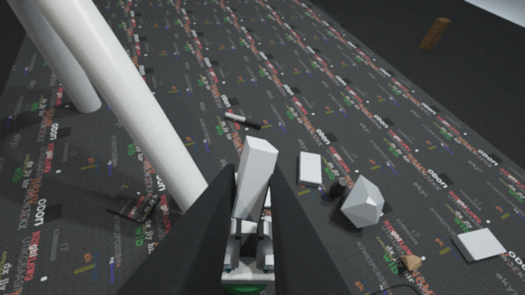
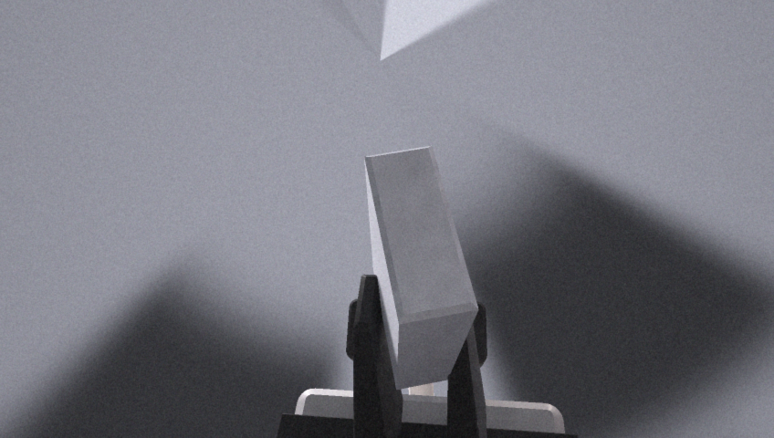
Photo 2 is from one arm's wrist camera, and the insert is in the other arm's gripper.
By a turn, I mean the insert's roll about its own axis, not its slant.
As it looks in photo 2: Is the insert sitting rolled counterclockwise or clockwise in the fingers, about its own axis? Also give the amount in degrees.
counterclockwise, 15°
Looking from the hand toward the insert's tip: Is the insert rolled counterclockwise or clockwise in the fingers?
clockwise
